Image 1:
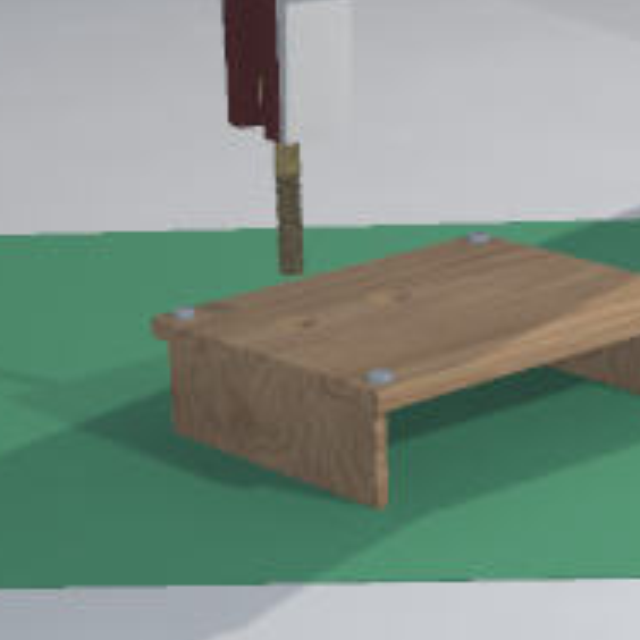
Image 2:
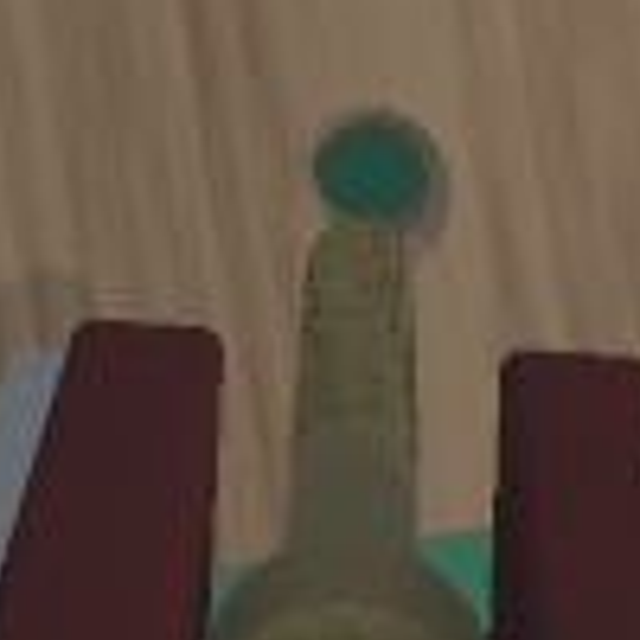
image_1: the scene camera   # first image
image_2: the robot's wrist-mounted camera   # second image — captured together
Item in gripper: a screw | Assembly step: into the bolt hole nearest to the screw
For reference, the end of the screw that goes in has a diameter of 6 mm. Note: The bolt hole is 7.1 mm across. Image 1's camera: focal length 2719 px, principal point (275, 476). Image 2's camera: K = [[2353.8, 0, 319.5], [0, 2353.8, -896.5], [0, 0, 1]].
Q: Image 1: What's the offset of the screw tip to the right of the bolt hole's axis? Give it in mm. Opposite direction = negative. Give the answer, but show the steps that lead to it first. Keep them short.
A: Tip at (291, 273), bolt hole at (294, 322)
Gap along the axis ≈ 11.3 mm
Pushed straight in, it lands at (293, 321)
Its miss has a component of 1.2 px to the left
Scale that way ≈ 4.44 px/mm
Offset = 1.2 / 4.44 = 0.3 mm
=> -0.3
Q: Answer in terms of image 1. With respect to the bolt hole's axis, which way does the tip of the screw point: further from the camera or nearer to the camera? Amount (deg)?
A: 0°
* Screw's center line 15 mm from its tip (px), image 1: (289, 207)
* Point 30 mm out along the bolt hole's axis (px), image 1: (289, 191)
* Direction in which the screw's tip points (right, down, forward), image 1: [0.04, 0.94, 0.34]
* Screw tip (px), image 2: (359, 270)
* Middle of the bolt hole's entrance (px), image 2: (369, 191)
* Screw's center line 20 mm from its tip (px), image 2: (354, 448)
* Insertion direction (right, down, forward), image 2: [0.03, 0.09, 1.00]
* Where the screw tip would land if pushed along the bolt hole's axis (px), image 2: (361, 192)
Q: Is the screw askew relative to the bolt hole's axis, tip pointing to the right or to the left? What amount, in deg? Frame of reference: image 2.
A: 0°
